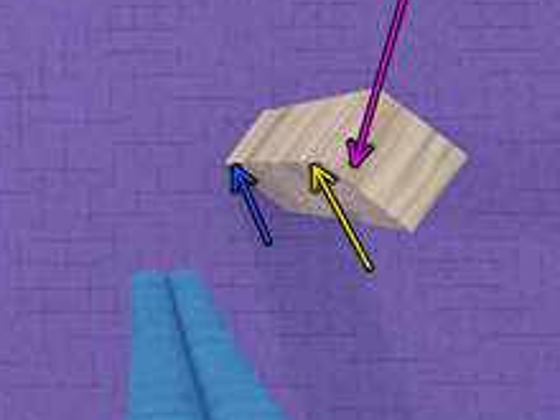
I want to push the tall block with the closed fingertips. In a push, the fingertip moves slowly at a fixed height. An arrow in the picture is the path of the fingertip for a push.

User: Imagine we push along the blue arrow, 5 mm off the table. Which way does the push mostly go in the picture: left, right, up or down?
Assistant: up

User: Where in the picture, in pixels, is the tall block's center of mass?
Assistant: (324, 159)

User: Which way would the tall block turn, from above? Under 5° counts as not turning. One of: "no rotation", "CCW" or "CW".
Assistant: CW
